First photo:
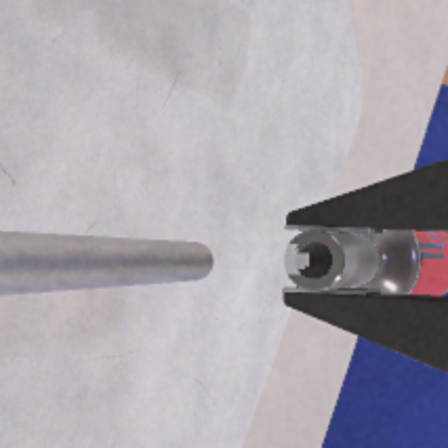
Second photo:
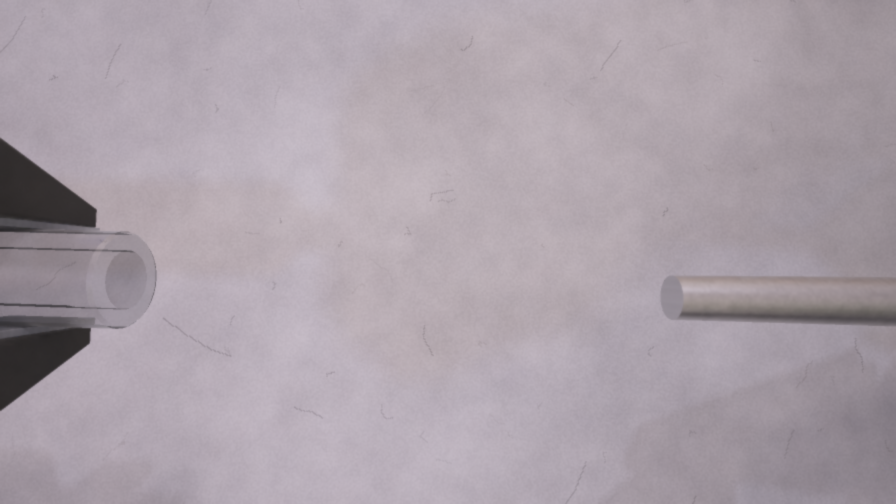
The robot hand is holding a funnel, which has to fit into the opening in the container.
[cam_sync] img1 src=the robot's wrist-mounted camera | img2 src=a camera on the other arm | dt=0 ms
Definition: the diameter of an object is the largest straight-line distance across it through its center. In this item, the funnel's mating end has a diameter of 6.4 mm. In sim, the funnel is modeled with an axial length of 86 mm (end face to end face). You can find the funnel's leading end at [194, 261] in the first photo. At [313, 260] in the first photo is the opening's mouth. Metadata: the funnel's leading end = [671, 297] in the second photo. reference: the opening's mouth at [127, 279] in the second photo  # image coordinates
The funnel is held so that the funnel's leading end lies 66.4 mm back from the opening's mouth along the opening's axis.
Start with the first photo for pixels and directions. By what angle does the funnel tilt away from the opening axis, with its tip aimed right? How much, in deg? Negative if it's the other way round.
6
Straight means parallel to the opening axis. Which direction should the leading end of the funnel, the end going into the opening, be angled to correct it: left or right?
left
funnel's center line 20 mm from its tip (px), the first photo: [108, 262]
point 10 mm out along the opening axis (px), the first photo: [299, 260]
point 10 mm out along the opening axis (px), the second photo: [205, 282]
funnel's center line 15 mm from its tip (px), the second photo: [795, 299]
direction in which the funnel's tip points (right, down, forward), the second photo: [-1.00, -0.02, -0.06]
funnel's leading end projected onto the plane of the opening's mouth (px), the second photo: [115, 281]
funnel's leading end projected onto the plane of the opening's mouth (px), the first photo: [324, 260]
